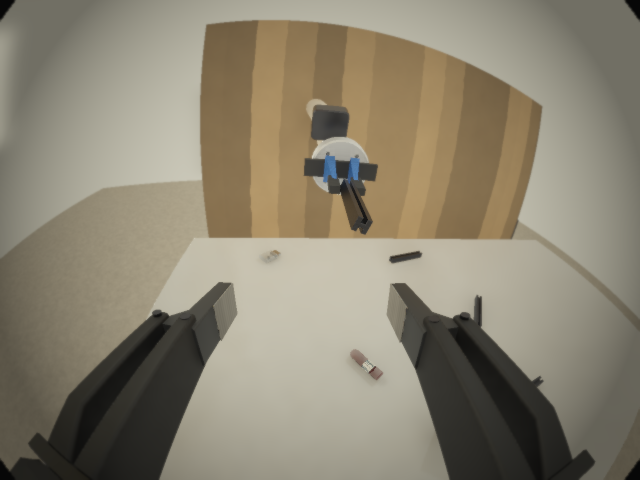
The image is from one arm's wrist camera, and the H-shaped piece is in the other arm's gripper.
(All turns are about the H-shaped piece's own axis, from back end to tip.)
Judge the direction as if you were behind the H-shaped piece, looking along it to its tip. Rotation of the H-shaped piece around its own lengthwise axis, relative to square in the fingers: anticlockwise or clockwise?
anticlockwise
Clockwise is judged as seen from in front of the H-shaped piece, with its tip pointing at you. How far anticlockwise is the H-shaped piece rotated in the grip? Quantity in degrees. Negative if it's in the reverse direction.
-19
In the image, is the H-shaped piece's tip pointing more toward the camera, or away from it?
toward
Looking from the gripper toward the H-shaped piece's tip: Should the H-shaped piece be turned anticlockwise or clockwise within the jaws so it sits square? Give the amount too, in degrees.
clockwise, 19°
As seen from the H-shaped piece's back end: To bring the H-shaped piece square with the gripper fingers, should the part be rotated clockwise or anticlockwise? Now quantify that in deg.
clockwise, 19°
